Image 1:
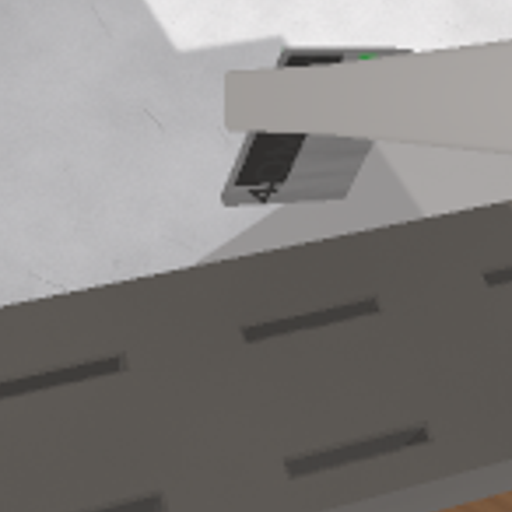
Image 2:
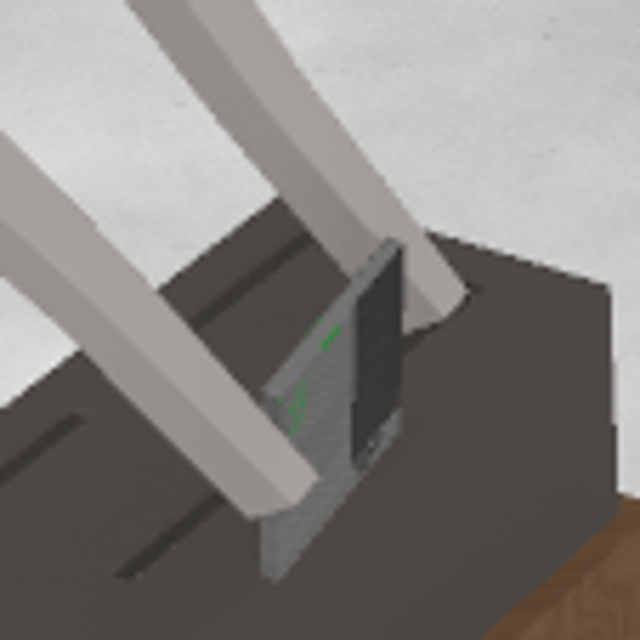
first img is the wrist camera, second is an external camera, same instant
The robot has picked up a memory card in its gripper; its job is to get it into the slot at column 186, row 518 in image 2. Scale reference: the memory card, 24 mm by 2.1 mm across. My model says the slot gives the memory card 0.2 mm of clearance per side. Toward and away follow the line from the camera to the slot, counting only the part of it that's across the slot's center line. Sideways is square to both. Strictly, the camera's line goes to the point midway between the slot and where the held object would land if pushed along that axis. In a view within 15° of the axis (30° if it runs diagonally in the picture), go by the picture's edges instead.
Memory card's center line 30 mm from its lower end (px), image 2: (334, 327)
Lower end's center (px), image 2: (330, 503)
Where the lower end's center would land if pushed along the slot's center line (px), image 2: (335, 564)
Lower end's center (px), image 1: (283, 199)
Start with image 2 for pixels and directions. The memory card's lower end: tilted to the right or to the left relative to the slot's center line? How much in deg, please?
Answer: Left, 3 deg
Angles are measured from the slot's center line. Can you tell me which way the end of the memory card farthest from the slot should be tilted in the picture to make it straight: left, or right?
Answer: Left
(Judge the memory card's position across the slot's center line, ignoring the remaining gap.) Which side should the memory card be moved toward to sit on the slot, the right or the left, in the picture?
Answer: left
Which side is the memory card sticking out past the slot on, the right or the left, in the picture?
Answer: right
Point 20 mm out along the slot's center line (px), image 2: (171, 361)
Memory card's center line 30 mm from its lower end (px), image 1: (348, 61)
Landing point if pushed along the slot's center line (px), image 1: (274, 220)
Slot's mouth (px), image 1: (312, 317)
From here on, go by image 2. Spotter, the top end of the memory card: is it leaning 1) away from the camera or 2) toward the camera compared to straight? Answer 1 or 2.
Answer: 2
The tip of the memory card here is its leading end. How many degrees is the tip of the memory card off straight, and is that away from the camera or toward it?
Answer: 21°, away from the camera
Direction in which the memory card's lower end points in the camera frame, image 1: [-0.30, 0.72, 0.62]
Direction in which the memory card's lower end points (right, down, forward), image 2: [-0.08, 0.52, 0.85]
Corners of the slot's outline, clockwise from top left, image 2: (111, 570), (242, 463), (260, 468), (129, 576)
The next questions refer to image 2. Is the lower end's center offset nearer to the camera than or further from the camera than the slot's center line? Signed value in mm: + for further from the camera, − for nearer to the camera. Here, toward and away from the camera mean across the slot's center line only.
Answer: -11.2
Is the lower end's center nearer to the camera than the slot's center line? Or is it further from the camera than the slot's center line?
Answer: Nearer
